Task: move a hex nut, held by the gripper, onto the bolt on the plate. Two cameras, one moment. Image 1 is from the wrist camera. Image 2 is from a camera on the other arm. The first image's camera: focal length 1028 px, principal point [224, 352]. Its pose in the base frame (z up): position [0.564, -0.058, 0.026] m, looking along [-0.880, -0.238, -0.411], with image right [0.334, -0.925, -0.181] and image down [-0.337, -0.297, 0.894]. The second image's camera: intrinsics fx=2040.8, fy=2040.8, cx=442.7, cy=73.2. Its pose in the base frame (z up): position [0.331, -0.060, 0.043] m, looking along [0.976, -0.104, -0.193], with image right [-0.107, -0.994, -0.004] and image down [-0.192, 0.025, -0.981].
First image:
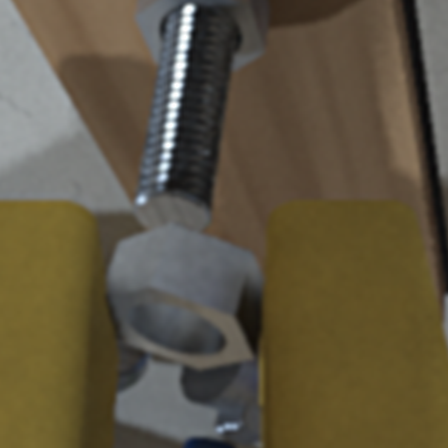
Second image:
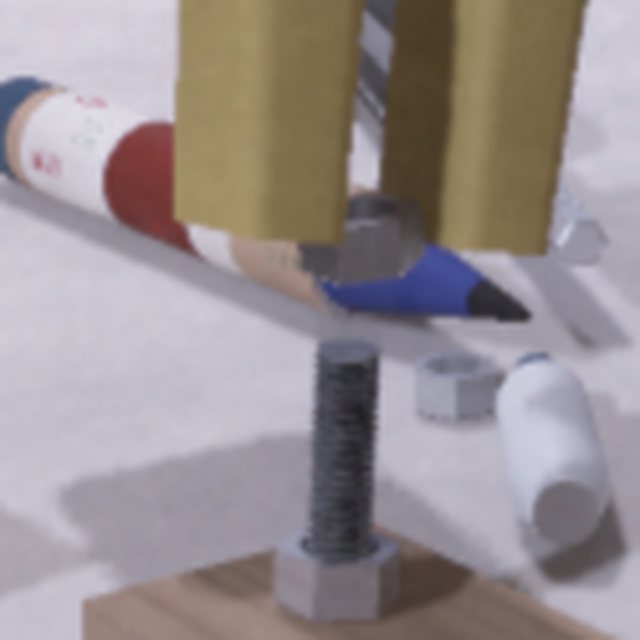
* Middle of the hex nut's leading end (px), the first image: [197, 266]
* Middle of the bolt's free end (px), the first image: [171, 216]
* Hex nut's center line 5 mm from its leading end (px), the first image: [177, 329]
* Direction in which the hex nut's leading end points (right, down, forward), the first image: [0.26, -0.87, 0.42]
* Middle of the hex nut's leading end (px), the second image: [363, 266]
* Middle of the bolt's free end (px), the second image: [348, 348]
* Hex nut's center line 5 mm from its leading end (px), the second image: [357, 211]
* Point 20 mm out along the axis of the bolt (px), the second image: [358, 119]
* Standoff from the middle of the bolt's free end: 6 mm
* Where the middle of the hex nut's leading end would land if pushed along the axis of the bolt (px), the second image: [359, 334]
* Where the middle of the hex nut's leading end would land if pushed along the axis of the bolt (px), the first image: [207, 191]

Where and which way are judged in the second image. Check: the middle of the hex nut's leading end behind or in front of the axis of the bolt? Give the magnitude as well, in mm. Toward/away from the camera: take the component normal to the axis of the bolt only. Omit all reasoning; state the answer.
4 mm behind

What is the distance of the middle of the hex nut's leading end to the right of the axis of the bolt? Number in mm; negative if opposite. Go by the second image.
1

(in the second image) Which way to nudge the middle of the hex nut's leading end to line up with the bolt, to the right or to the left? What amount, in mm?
1 mm left

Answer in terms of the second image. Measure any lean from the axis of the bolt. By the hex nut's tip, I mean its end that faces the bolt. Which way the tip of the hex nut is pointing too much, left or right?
It points too much to the right.

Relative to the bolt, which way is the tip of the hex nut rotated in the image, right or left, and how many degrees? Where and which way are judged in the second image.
Right, 8 degrees

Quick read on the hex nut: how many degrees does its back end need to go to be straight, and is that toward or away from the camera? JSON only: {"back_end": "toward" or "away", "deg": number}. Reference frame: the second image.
{"back_end": "away", "deg": 4}

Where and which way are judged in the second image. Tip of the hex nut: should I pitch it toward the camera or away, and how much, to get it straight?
Toward, 4°
